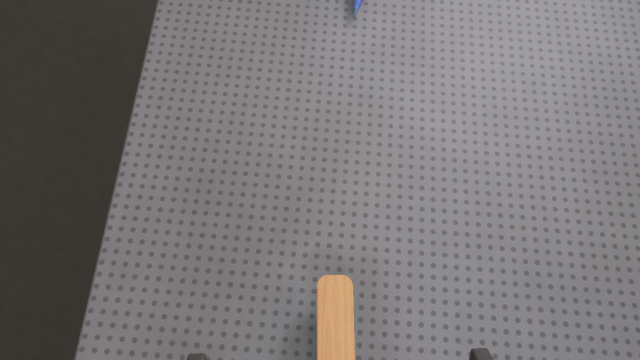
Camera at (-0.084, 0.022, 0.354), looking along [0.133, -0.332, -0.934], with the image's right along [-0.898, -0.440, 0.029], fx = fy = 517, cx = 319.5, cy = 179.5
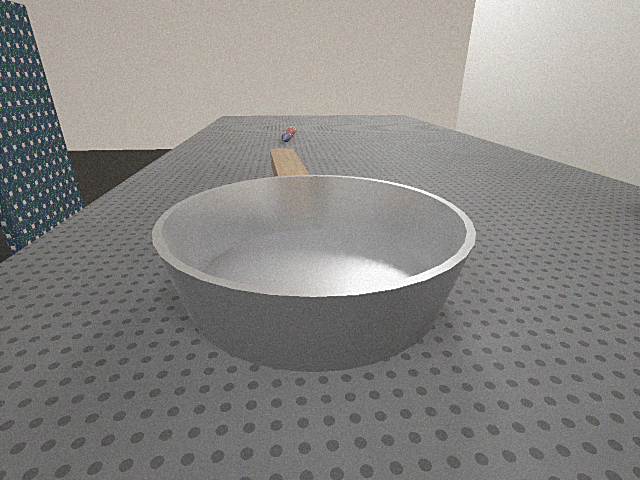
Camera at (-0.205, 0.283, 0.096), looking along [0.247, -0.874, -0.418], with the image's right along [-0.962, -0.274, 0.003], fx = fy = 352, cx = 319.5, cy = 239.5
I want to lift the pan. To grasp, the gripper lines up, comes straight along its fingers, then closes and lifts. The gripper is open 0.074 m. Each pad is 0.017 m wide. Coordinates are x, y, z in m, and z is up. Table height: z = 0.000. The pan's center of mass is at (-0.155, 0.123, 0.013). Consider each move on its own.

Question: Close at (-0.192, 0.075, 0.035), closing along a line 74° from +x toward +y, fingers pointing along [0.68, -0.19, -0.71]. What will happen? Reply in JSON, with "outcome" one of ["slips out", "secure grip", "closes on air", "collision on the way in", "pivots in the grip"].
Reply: {"outcome": "pivots in the grip"}

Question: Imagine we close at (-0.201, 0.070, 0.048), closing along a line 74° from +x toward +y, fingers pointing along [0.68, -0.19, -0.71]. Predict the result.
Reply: The fingers miss it, and close on air.
